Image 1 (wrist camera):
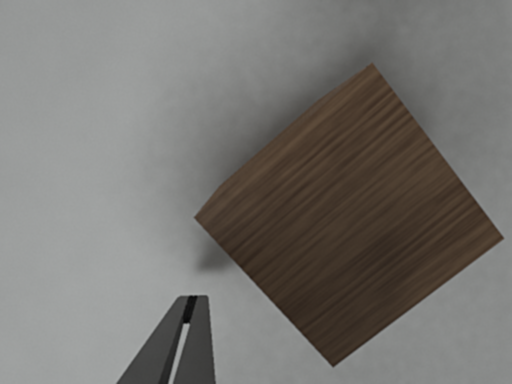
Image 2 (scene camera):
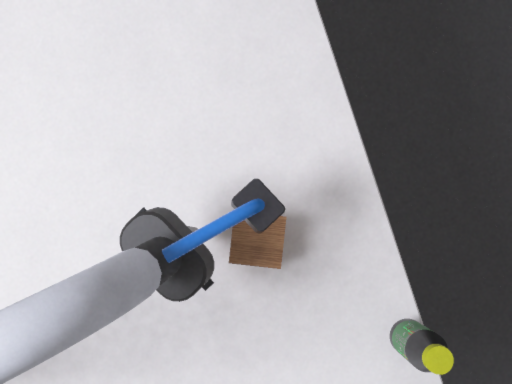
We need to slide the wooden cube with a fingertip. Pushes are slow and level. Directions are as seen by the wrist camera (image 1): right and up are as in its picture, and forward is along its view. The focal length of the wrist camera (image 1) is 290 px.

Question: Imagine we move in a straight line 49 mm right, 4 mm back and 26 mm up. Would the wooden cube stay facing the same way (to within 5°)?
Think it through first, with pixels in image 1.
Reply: The push goes from [193, 298] to [298, 244].
In image 1, it goes mostly right.
The center of mass is at [324, 205]. Projected to the push's height, it's at [314, 197].
The push's line passes below the center of mass.
Pushing right, below the center of mass, turns it counterclockwise.
Answer: No.
